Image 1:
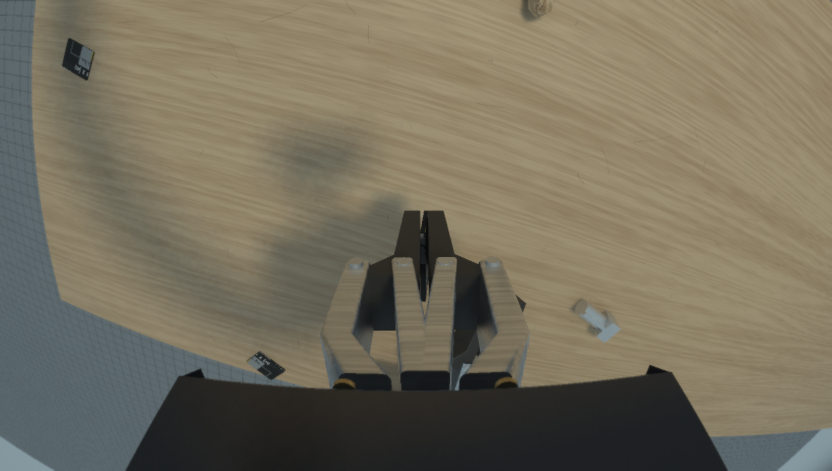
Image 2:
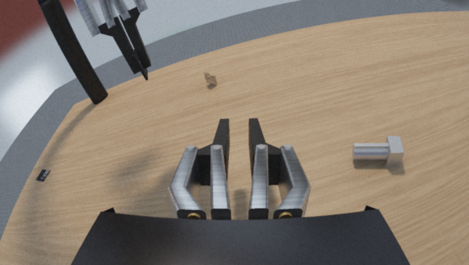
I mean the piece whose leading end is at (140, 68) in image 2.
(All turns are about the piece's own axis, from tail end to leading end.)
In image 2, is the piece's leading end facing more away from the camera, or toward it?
Toward

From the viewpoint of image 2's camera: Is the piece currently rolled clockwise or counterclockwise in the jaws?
Counterclockwise

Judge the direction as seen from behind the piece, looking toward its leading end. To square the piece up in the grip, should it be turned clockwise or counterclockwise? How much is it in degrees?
3.9 degrees counterclockwise
